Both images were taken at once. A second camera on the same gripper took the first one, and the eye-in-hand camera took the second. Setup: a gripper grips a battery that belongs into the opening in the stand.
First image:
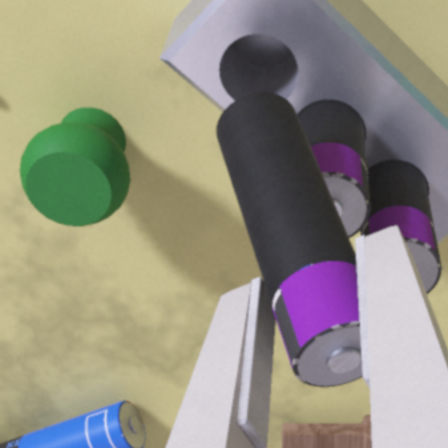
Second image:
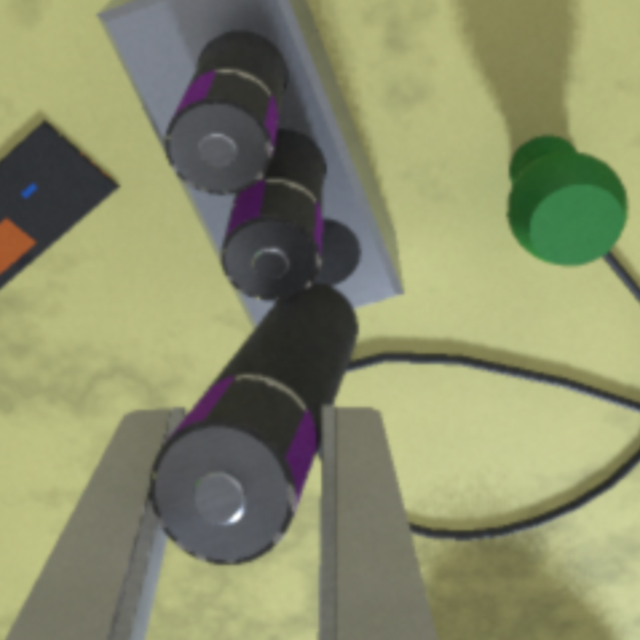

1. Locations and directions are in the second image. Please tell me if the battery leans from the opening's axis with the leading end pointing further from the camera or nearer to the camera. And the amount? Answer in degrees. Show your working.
Leading end at (314, 326)
50 mm back along its center line: (252, 437)
If it were straight, that would be at (305, 545)
The difference has a component of 86.6 px nearer to the camera
At about 5.17 px/mm, that's 86.6 / 5.17 = 16.8 mm
Its rear end leans asin(16.8 / 50) = 20° that way, so its leading end points further from the camera
=> further, 20°
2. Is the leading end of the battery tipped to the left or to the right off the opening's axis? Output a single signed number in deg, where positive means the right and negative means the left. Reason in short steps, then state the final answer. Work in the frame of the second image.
Leading end at (314, 326)
50 mm back along its center line: (252, 437)
If it were straight, that would be at (305, 545)
The difference has a component of 56.2 px to the left
At about 7.07 px/mm, that's 56.2 / 7.07 = 7.9 mm
Its rear end leans asin(7.9 / 50) = 9° that way, so its leading end points to the right
=> 9
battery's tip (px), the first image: (256, 125)
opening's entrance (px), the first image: (258, 72)
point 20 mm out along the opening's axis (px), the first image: (253, 106)
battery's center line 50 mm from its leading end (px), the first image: (319, 293)
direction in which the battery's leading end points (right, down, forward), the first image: [-0.28, -0.72, 0.63]
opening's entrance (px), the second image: (320, 253)
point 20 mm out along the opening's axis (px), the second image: (318, 304)
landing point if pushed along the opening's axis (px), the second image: (317, 249)
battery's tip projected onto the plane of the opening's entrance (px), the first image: (263, 74)
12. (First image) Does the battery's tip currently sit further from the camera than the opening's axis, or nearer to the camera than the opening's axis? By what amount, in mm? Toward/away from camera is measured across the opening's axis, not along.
further, 0.4 mm
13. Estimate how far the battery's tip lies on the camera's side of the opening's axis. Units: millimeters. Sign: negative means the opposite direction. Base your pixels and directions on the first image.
-0.4
